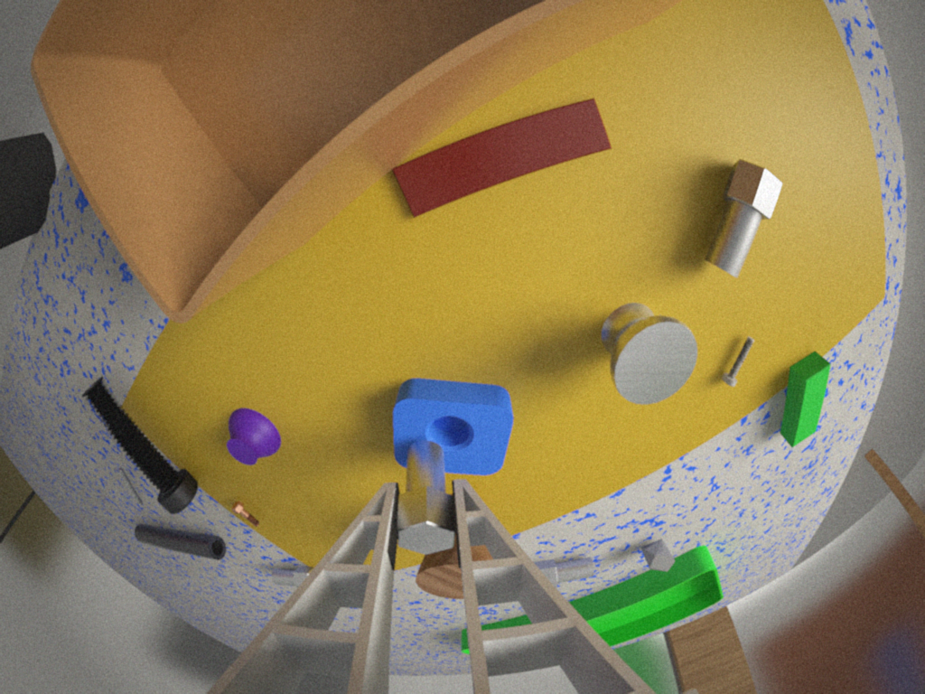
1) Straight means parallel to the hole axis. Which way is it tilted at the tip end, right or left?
left
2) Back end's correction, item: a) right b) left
b
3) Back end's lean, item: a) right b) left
a
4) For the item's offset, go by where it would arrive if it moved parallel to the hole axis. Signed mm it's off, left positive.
8.6 mm
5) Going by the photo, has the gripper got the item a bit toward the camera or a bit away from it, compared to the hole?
A bit away from the camera, 9.2 mm.
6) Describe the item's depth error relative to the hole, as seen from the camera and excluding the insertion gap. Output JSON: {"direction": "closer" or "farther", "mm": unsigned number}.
{"direction": "farther", "mm": 9.2}
